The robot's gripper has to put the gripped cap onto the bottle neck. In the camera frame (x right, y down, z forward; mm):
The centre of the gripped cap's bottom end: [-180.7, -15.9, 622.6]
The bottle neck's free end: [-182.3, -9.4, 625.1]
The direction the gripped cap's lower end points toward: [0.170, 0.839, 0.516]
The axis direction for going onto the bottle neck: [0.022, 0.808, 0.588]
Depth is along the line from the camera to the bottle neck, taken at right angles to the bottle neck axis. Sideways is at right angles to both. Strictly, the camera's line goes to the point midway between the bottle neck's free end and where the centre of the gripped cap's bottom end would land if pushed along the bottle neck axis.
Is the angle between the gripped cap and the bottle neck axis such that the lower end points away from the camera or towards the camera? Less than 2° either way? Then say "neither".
Towards

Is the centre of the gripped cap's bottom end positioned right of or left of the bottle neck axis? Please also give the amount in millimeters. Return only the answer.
Right, 2.3 mm

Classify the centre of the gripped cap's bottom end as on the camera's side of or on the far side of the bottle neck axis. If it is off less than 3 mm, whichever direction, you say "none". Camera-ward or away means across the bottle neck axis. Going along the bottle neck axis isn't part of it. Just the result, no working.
none

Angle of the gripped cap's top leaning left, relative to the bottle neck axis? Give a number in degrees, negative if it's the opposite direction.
6
